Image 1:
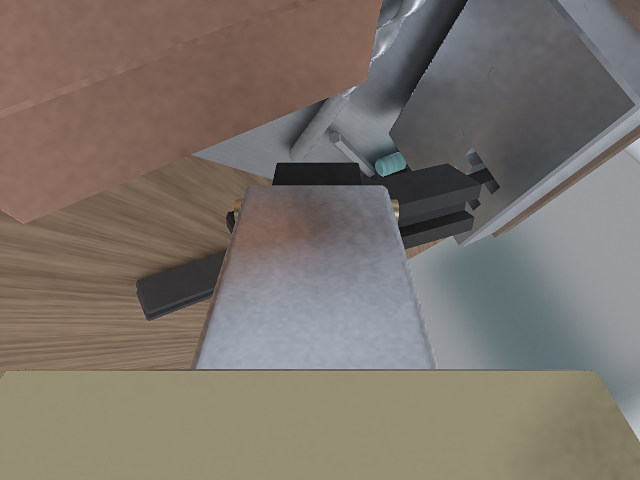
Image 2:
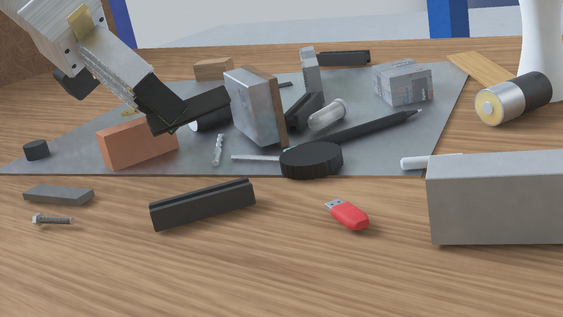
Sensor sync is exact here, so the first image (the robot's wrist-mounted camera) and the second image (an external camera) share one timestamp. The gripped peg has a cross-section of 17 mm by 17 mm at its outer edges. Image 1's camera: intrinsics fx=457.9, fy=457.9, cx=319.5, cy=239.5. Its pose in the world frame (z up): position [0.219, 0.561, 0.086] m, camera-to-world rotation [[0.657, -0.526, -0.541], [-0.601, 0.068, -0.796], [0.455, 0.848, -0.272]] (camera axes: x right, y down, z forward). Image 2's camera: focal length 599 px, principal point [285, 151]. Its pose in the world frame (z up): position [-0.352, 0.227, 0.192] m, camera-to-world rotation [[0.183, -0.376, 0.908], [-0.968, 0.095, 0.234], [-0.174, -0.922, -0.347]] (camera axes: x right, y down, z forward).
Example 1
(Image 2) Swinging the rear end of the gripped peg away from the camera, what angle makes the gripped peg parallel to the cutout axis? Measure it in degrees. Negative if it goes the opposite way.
-1
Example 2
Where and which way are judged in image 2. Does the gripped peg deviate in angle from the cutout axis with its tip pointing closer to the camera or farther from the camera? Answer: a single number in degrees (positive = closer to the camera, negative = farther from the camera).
+1
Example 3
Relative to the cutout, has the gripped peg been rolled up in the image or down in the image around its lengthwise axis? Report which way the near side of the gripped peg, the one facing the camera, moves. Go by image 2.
Up
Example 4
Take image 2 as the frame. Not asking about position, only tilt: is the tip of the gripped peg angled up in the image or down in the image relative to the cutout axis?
Up
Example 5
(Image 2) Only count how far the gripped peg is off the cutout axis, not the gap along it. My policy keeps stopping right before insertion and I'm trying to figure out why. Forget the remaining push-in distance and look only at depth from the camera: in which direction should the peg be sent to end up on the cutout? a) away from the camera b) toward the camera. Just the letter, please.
b
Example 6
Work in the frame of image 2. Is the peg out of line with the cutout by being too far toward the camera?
No
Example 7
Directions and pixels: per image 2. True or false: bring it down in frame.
True
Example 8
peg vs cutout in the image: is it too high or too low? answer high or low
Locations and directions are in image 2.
high
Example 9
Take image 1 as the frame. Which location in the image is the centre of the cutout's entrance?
[472, 179]
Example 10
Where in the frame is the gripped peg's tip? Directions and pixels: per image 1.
[461, 195]
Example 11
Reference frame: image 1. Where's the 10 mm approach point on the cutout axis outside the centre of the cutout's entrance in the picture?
[452, 188]
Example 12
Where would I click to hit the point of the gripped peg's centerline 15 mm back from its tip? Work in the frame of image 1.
[425, 205]
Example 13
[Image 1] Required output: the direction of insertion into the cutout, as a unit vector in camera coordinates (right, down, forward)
[0.86, -0.34, 0.39]
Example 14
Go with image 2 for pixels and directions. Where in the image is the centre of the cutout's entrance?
[242, 98]
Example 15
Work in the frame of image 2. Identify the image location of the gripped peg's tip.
[227, 95]
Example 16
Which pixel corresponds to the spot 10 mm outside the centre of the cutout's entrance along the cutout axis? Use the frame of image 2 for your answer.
[232, 101]
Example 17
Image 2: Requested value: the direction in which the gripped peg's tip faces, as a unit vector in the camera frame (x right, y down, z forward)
[0.89, -0.39, 0.25]
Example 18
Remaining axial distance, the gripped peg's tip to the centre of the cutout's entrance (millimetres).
12.6 mm
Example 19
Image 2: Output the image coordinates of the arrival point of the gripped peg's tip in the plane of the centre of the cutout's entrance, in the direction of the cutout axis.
[239, 92]
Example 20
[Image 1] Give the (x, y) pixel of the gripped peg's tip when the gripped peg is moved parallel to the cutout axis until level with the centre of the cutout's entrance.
[488, 184]
